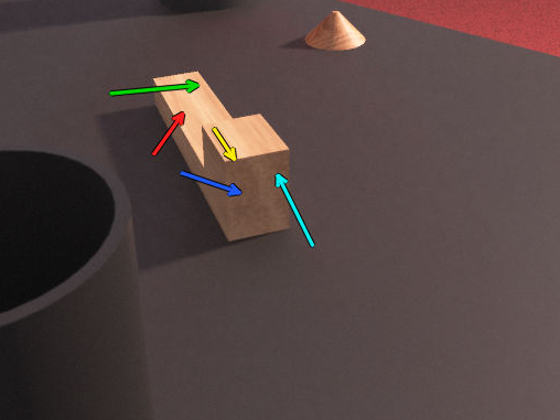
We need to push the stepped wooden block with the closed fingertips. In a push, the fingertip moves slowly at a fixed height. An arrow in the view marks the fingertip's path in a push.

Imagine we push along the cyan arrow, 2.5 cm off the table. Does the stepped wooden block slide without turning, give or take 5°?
Yes
